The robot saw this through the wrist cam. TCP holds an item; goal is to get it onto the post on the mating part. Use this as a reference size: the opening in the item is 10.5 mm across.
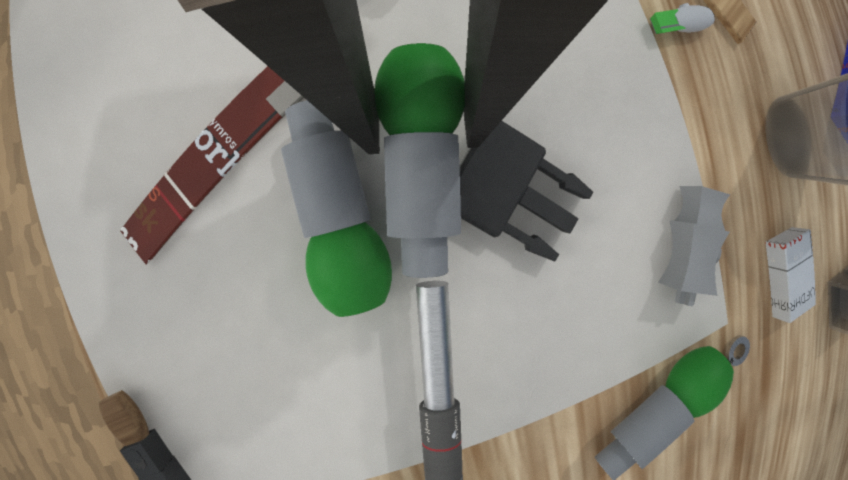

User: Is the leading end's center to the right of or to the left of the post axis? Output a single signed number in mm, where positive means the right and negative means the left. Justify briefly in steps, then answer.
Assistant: Leading end at (425, 273), post at (431, 284)
Gap along the axis ≈ 3.6 mm
Pushed straight on, it lands at (426, 284)
Its miss has a component of 5.9 px to the left
Scale that way ≈ 3.17 px/mm
Offset = 5.9 / 3.17 = 1.9 mm
Final answer: -1.9
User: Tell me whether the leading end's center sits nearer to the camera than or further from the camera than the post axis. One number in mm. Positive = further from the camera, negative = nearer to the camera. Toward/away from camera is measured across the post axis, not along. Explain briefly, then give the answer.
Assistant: Leading end at (425, 273), post at (431, 284)
Gap along the axis ≈ 3.6 mm
Pushed straight on, it lands at (426, 284)
Its miss has a component of 0.1 px further from the camera
Scale that way ≈ 0.67 px/mm
Offset = 0.1 / 0.67 = 0.1 mm
Final answer: 0.1
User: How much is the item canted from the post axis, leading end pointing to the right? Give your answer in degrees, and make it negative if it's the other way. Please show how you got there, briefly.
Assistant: Leading end at (425, 273)
50 mm back along its center line: (420, 112)
If it were straight, that would be at (414, 113)
The difference has a component of 5.7 px to the right
At about 3.24 px/mm, that's 5.7 / 3.24 = 1.8 mm
Its back end leans asin(1.8 / 50) = 2° that way, so its leading end points to the left
Final answer: -2
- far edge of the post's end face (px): (431, 280)
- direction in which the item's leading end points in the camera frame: [0.03, 0.99, 0.12]
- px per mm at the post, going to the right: 3.2
